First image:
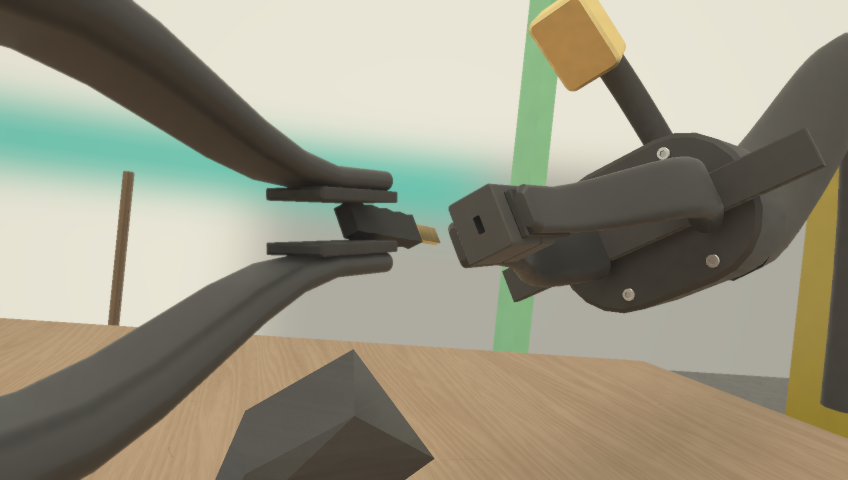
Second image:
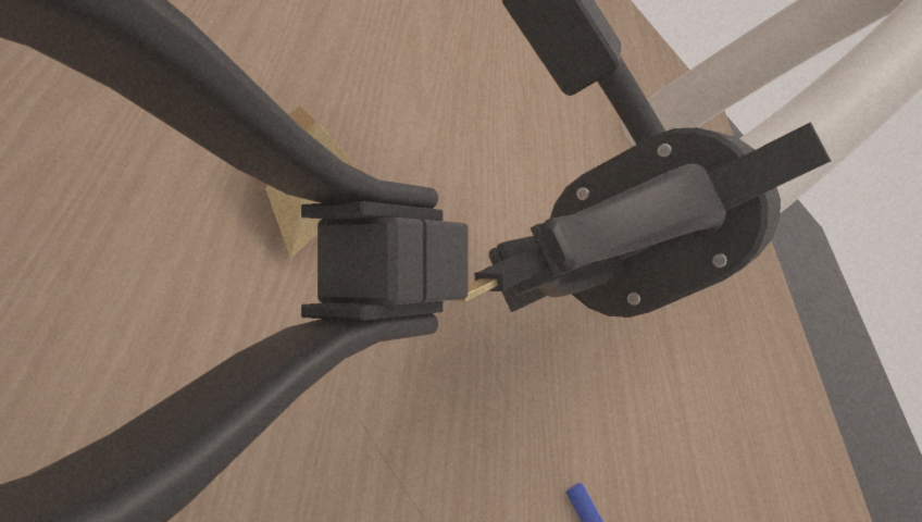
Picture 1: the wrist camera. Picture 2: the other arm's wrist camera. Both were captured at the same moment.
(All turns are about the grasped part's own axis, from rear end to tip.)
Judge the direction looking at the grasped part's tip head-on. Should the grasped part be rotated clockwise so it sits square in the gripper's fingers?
No
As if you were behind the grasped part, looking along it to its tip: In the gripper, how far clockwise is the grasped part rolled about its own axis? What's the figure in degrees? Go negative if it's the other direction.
-25
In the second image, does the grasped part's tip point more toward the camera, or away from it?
Toward
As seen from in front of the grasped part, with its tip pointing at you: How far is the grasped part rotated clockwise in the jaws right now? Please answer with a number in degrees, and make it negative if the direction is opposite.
25
